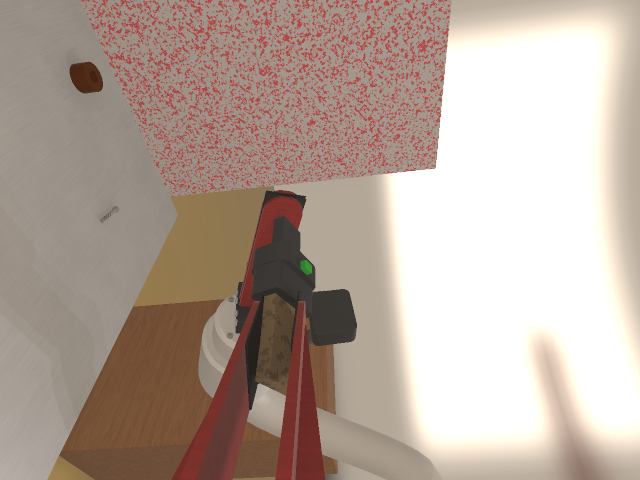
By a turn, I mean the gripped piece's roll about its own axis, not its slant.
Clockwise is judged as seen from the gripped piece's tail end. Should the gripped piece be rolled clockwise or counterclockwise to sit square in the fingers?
Clockwise
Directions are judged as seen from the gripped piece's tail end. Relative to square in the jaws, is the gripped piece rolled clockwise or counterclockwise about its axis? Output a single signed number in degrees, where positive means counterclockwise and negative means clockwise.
+29
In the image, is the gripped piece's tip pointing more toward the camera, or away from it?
Away
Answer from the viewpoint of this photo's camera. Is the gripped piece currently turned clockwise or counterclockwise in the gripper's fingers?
Counterclockwise
